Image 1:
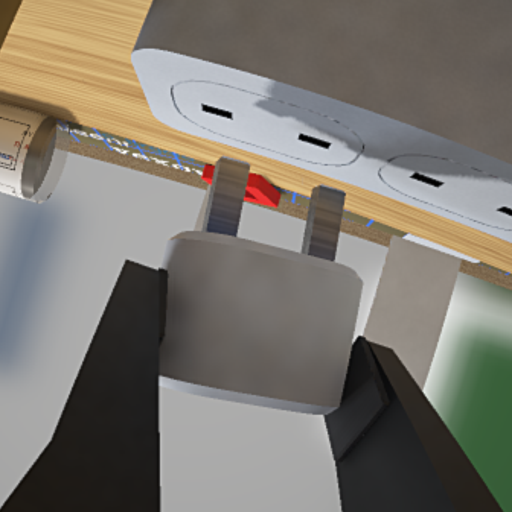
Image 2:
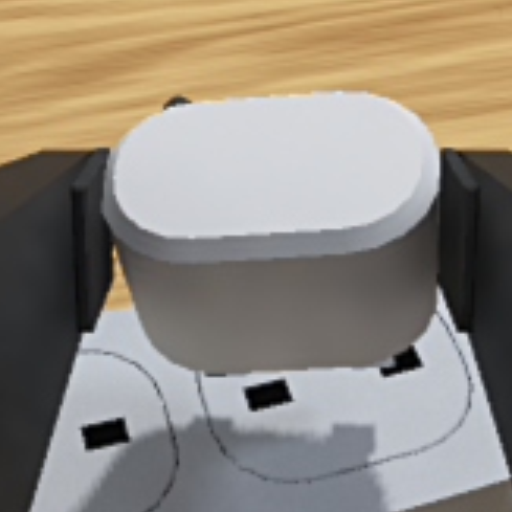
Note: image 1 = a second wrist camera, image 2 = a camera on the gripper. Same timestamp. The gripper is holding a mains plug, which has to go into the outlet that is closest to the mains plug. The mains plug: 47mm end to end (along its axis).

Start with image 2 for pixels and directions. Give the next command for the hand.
Swing the mains plug's rear end 6° to the right and 4° further from the camera, pivoting on its tip. Twist it 17° anticlockwise, as seen from its rear end. Move the mains plug 5.5 mm to the right and 4.2 mm further from the camera. Then slide it straight in.
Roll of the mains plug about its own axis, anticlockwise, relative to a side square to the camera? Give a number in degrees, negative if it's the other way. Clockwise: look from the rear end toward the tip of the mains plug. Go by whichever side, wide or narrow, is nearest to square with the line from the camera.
-7
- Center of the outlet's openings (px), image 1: (265,126)
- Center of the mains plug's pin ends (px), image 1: (282,174)
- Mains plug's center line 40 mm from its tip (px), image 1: (246,363)
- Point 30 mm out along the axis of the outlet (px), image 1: (223,256)
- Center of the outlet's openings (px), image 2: (334,377)
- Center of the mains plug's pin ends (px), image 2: (299,362)
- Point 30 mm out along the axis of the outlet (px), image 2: (342,258)
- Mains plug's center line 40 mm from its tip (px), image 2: (272,197)
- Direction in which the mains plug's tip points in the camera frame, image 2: [0.10, 0.65, 0.75]
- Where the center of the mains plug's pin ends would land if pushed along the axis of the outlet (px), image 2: (298,398)
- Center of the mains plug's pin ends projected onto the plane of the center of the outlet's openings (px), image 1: (295,132)
